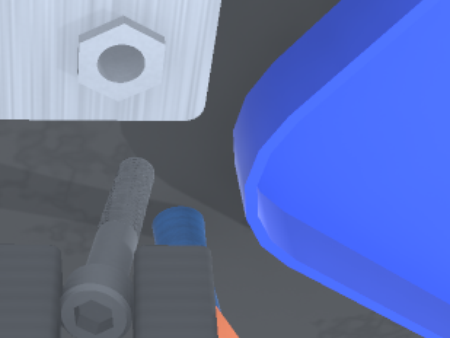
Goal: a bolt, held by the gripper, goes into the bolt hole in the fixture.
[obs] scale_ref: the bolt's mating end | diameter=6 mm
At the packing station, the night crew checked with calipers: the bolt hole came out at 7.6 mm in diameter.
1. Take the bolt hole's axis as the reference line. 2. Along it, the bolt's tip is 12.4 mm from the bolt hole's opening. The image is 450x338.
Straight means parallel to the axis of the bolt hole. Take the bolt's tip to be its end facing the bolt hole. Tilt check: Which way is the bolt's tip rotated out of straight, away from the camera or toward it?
The tip is rotated 16° away from the camera.

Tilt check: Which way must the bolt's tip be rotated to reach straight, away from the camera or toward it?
The tip must be rotated 16° toward the camera.

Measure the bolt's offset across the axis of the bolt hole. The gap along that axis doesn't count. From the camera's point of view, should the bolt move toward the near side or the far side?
Toward the near side.

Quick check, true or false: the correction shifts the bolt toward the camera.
True

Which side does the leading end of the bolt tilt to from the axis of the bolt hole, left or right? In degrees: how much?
Right, 11 degrees

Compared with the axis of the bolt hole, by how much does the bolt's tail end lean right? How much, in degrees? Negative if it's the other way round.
-11
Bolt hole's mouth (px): [121, 64]
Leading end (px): [136, 172]
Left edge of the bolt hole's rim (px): [97, 66]
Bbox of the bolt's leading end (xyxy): [117, 156, 154, 188]
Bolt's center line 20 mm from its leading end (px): [115, 243]
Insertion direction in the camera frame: [-0.08, -0.69, 0.72]
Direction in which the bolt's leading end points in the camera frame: [0.13, -0.47, 0.87]
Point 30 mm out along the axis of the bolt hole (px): [133, 202]
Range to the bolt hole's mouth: 14.8 cm
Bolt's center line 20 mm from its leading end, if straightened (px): [145, 272]
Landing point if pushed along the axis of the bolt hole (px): [131, 120]
